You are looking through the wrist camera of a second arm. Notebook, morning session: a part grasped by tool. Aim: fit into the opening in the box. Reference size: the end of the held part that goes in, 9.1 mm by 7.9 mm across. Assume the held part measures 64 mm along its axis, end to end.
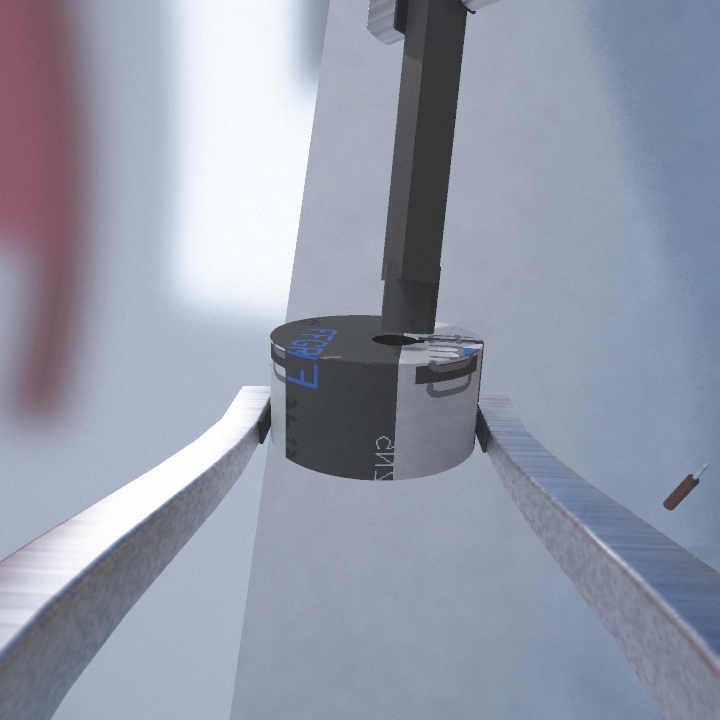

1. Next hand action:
Swing the part's back end 3° left and 10° toward the camera, pivoting on its tip. Turn it 21° clockwise, as seen from its back end. Move the part 1.4 mm left and 4.6 mm away from the camera. Then slide it straight in.
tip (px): (402, 332)
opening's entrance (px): (394, 340)
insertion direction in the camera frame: [-0.03, 0.96, 0.26]
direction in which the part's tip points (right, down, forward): [-0.09, 0.99, 0.10]
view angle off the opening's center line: 77°
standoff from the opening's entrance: 2.5 mm
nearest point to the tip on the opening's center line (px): (395, 326)
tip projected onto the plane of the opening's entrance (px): (402, 346)
